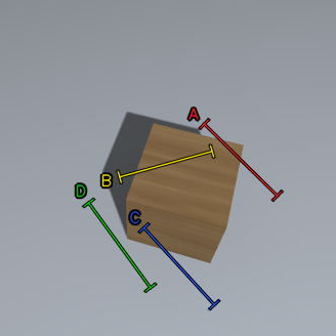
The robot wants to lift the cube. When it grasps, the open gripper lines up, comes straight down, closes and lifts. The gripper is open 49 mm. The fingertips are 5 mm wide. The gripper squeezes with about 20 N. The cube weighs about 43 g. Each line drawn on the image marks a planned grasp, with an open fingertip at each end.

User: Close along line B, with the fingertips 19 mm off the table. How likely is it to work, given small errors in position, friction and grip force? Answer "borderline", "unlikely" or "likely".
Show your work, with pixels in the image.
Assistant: Open fingertips: (119, 176) and (212, 151)
Way in: clear.
The fingers overlap it by 23 mm from their tips.
They meet a corner or a slope.
That's too steep for friction to hold.
Answer: unlikely
